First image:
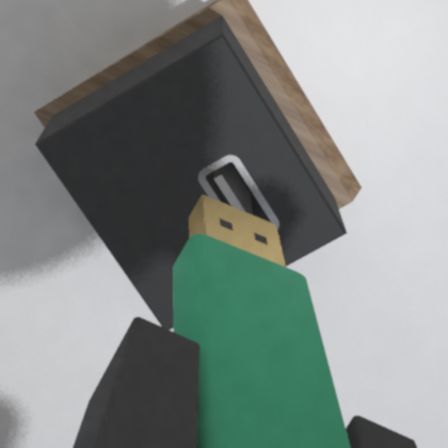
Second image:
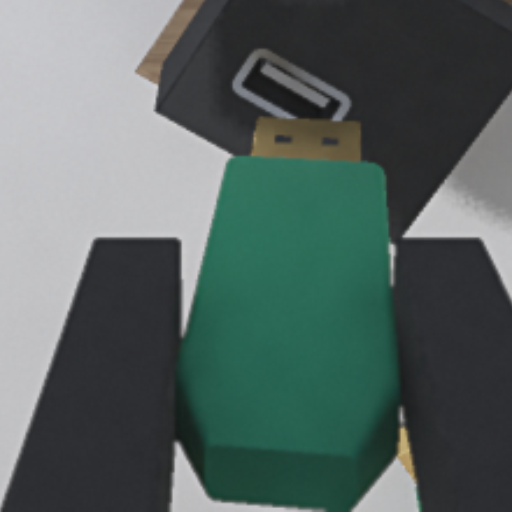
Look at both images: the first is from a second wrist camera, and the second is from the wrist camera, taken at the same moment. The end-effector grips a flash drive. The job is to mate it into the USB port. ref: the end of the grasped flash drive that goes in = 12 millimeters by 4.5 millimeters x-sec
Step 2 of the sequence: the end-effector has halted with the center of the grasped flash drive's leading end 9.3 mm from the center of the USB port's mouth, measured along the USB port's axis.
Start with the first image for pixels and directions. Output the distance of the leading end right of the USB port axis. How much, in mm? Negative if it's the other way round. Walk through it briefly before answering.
Leading end at [232, 221], USB port at [238, 201]
Gap along the axis ≈ 9.3 mm
Pushed straight in, it lands at [231, 194]
Its miss has a component of 7.2 px left
Scale that way ≈ 6.53 px/mm
Offset = 7.2 / 6.53 = 1.1 mm
=> -1.1
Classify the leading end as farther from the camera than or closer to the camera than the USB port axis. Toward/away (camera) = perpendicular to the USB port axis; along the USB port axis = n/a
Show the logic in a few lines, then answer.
The first image: leading end at [232, 221], USB port at [238, 201]
The second image: leading end at [308, 136], USB port at [291, 94]
Let g be the gap along the axis, d the offset away from the first image's camera, and s the offset to the right in the first image
s ≈ -1.1 mm
In the first image it looks 2.8 mm out along the axis: 0.42 g + 0.91 d + 0.01 s = 2.8
In the second image it looks 5.0 mm out along the axis: 0.48 g - 0.8 d + 0.36 s = 5.0
Solving: g = 9.3 mm, d = -1.2 mm
=> Closer
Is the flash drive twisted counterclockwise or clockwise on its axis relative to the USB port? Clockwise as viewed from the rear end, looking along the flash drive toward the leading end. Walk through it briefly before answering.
Across its leading end, its midline runs from [194, 205] to [269, 236]
Matched to the USB port, that would run from [210, 190] to [253, 251]
So it's rolled about 32° counterclockwise
=> Counterclockwise
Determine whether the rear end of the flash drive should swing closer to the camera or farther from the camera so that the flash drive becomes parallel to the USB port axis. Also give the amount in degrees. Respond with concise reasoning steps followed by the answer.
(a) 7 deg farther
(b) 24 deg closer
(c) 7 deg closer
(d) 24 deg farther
If it were straight, the flash drive would be seen about 26° from end-on
It's seen about 33° from end-on
Its rear end leans 33 - 26 = 7° farther from the camera, so its leading end points closer to the camera
=> c
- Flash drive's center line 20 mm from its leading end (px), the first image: [245, 314]
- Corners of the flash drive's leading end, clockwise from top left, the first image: [202, 193], [277, 224], [262, 248], [187, 218]
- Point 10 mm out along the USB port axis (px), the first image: [240, 231]
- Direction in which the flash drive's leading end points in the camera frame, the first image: [-0.06, -0.34, 0.94]
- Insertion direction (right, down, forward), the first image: [0.00, -0.23, 0.97]
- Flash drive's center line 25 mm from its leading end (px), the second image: [298, 258]
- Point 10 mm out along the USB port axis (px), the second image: [295, 136]
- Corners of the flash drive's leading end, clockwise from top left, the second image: [258, 115], [360, 120], [359, 156], [257, 151]
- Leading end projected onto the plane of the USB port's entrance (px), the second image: [303, 97]
